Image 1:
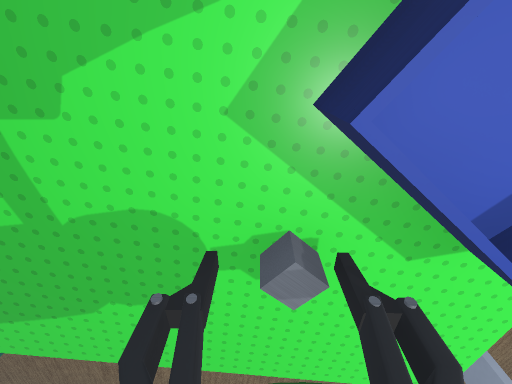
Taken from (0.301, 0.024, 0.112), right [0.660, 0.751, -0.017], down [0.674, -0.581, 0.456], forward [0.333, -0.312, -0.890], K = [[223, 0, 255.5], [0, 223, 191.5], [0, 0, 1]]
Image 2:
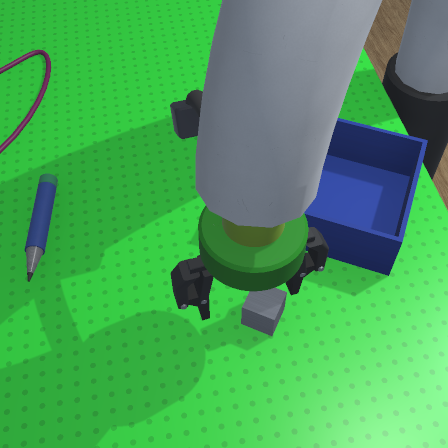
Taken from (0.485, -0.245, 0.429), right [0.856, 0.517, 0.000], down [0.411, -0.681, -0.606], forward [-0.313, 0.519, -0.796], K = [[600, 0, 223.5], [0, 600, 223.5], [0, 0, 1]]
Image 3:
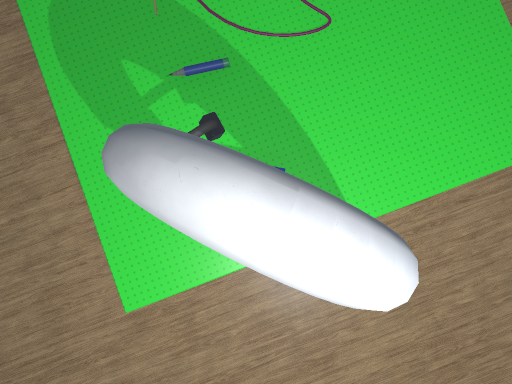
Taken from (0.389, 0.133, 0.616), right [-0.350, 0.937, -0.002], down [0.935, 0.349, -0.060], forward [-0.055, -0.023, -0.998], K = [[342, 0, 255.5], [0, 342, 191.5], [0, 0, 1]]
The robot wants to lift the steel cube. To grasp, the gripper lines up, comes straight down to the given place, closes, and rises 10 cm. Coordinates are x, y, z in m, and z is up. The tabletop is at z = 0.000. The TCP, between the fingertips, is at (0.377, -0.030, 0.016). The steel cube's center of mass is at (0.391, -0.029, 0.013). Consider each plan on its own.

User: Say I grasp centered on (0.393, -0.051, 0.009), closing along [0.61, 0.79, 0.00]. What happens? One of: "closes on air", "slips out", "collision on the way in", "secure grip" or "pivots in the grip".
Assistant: slips out

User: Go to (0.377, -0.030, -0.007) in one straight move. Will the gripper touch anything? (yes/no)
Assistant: yes

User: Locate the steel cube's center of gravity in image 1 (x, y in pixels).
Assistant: (291, 269)

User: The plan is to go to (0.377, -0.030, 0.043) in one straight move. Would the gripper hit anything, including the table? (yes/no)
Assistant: no

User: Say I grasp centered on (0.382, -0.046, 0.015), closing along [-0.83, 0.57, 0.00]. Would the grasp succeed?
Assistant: No

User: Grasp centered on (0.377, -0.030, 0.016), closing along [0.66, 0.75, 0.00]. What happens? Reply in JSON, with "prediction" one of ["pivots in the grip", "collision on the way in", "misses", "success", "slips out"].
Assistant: {"prediction": "slips out"}

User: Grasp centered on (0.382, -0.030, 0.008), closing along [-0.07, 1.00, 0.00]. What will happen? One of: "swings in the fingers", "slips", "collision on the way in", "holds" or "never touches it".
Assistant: holds

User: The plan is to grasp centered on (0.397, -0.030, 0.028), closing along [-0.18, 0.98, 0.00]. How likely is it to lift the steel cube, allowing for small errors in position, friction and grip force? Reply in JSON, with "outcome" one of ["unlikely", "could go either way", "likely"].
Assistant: {"outcome": "could go either way"}

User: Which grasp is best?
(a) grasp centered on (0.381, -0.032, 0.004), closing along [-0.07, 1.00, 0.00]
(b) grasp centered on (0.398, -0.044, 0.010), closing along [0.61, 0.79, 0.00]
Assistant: (a)

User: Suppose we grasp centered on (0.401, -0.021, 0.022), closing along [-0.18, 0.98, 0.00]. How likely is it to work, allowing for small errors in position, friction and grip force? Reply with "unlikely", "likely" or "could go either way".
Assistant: likely

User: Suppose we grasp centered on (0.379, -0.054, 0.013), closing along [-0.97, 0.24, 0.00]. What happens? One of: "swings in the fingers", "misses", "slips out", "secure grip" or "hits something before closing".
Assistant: misses
